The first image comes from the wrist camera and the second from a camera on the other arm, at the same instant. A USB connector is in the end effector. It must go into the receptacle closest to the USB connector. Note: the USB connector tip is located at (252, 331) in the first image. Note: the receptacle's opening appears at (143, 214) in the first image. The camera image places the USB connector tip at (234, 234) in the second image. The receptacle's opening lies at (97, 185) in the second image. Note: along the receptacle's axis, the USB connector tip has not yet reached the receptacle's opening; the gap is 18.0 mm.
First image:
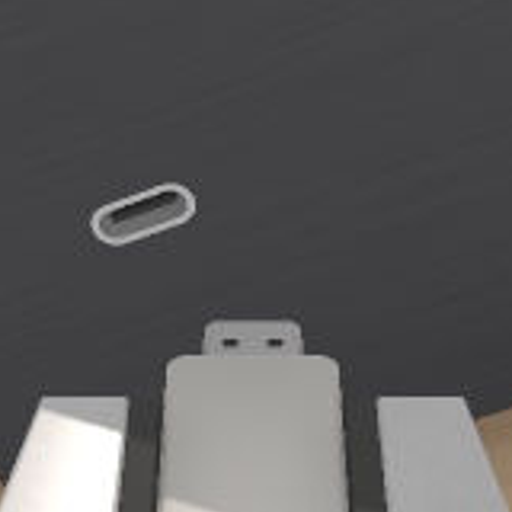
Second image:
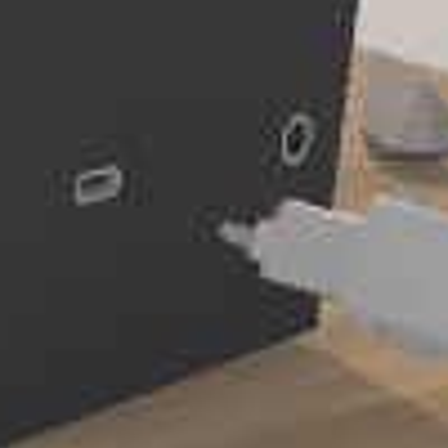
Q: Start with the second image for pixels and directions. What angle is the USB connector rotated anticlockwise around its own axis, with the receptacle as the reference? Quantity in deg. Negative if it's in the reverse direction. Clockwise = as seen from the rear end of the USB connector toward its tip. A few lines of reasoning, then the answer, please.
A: Across its tip, its midline runs from (231, 242) to (237, 225)
Matched to the receptacle, that would run from (233, 242) to (235, 225)
So it's rolled about 23° clockwise
=> -23
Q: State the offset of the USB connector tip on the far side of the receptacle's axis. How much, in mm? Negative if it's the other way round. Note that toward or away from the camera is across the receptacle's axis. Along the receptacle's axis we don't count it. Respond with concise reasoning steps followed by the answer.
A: The second image: tip at (234, 234), receptacle at (97, 185)
The first image: tip at (252, 331), receptacle at (143, 214)
Let g be the gap along the axis, d the offset away from the second image's camera, and s the offset downward in the second image
s ≈ 1.1 mm
In the second image it looks 20.6 mm out along the axis: 0.81 g + 0.59 d = 20.6
In the first image it looks 10.4 mm across the axis (right is positive): 0.98 d + 0.2 s = 10.4
Solving: g = 17.9 mm, d = 10.4 mm
=> 10.4
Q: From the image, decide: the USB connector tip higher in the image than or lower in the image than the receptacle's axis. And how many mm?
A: lower, 1.1 mm
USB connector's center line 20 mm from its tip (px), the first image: (252, 490)
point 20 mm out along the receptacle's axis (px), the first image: (129, 341)
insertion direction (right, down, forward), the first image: [0.00, -0.57, 0.82]
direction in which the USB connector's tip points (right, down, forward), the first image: [0.00, -0.57, 0.82]
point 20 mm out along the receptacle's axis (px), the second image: (210, 218)
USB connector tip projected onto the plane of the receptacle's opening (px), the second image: (135, 204)
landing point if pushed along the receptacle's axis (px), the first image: (252, 217)
